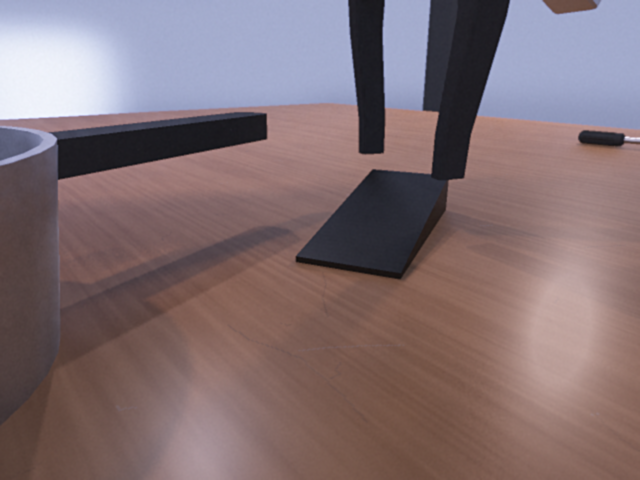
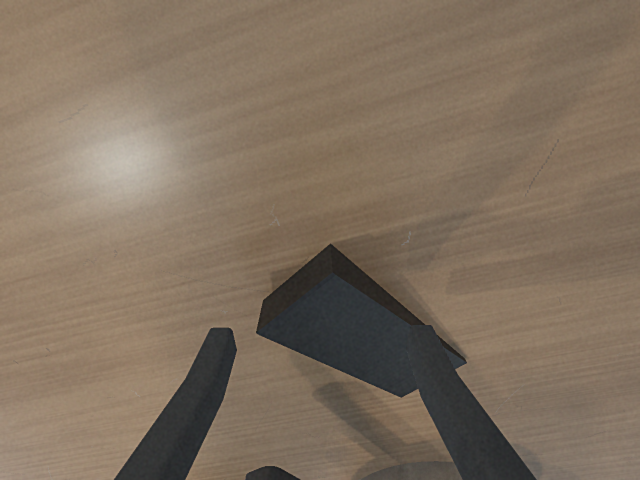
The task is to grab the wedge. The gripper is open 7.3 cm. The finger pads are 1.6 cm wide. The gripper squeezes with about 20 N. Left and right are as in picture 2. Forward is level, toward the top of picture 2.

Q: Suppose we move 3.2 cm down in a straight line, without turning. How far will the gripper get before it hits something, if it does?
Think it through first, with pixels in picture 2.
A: Path of the gripper's tip: [321, 339] to [320, 289]
Height above the table: 3.0 cm to -0.3 cm
After 1.6 cm, a finger hits the wedge at [398, 316].
Answer: About 1.6 cm
